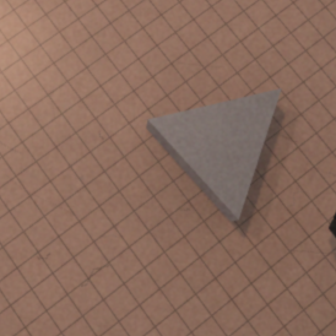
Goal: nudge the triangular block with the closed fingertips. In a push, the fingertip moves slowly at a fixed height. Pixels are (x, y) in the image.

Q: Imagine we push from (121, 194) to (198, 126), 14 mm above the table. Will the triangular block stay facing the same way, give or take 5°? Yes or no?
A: No
